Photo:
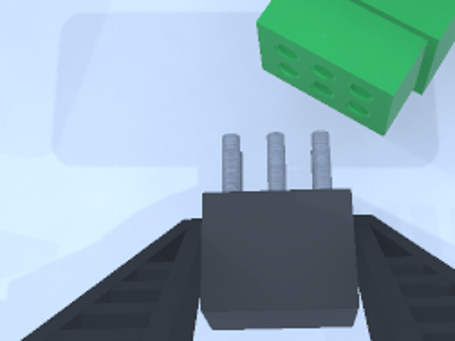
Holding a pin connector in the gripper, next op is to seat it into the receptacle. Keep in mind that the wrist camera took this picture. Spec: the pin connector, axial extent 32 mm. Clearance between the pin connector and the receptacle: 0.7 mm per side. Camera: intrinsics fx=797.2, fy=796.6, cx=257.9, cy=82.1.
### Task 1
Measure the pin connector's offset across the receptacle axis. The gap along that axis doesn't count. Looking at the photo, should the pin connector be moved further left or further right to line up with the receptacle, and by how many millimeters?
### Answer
Further right, 0.7 mm

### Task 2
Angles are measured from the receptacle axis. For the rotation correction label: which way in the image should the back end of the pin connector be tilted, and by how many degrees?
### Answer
Left, 32°

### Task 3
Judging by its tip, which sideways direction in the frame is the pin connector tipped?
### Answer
Left

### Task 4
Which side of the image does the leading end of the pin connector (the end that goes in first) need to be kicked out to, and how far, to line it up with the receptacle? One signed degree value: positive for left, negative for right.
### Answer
-32°

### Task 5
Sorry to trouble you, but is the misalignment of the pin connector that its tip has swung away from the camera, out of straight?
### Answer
Yes

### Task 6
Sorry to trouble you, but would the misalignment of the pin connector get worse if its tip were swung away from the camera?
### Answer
Yes

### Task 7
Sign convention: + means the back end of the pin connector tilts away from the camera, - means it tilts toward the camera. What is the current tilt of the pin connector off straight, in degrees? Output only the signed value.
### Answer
-12

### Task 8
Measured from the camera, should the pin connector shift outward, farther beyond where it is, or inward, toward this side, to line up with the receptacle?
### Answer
Outward

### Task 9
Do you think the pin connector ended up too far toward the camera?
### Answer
Yes
